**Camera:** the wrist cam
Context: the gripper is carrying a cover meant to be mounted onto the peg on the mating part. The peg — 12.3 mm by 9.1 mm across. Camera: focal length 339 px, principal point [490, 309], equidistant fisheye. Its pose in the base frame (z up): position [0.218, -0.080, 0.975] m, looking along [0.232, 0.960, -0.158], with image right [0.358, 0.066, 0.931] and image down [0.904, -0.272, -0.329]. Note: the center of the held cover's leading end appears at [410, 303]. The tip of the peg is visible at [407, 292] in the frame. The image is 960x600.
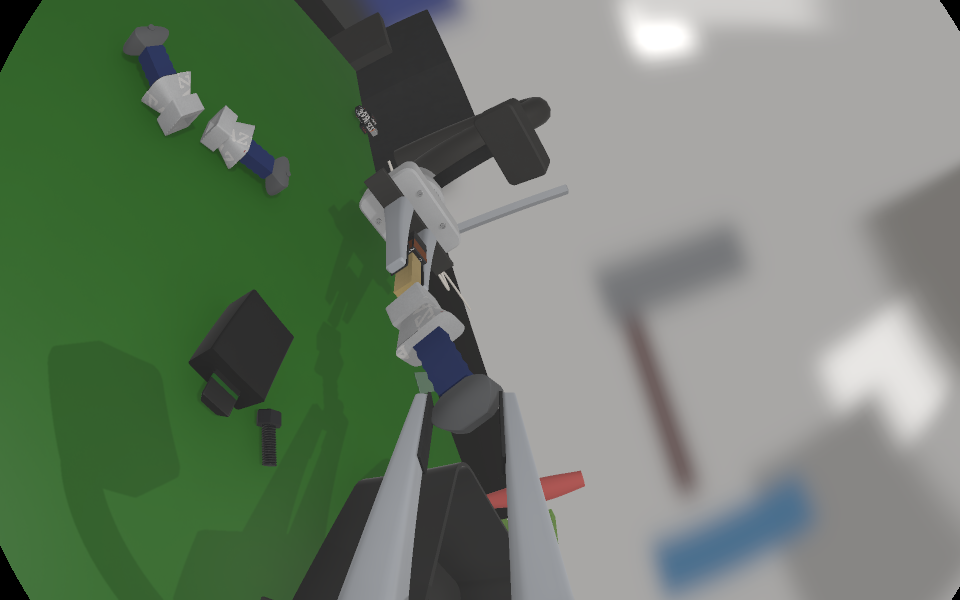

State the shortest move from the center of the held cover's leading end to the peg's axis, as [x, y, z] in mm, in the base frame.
[0.5, -0.1, -2.6]
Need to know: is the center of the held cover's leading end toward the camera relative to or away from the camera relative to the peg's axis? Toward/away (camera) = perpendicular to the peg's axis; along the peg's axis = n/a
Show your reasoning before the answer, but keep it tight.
Leading end at [410, 303], peg at [407, 292]
Gap along the axis ≈ 12.9 mm
Pushed straight on, it lands at [411, 290]
Its miss has a component of 2.6 px toward the camera
Scale that way ≈ 1.57 px/mm
Offset = 2.6 / 1.57 = 1.7 mm
So: toward
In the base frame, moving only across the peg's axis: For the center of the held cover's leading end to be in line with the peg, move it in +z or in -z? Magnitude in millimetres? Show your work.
Move right ≈ -2.0 mm, along [0.43, 0.29, 0.86]
Move away from the camera ≈ 1.7 mm, along [0.81, 0.30, -0.50]
z: -2.0 × 0.86 + 1.7 × -0.5 = -2.6 mm
So: -z, 2.6 mm
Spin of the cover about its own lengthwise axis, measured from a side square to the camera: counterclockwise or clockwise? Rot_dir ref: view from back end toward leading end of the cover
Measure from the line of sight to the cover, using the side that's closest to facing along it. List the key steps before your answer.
Across its leading end, its midline runs from [395, 316] to [426, 290]
Square to the camera, that would run from [392, 313] to [429, 293]
So it's rolled about 16° counterclockwise
So: counterclockwise
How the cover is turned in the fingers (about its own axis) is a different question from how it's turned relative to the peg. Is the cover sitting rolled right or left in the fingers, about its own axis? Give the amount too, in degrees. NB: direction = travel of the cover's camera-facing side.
left, 25 degrees
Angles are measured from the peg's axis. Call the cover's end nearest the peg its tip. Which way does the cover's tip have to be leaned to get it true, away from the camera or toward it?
Away
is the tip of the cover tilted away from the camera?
no
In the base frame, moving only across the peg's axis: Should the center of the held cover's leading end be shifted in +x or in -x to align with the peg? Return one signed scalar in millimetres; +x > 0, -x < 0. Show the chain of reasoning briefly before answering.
Move right ≈ -2.0 mm, along [0.43, 0.29, 0.86]
Move away from the camera ≈ 1.7 mm, along [0.81, 0.30, -0.50]
x: -2.0 × 0.43 + 1.7 × 0.81 = 0.5 mm
So: 0.5
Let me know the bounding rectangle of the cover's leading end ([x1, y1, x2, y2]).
[384, 280, 436, 324]
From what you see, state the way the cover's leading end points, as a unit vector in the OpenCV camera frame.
[-0.49, -0.63, 0.61]
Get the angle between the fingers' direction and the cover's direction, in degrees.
32 degrees
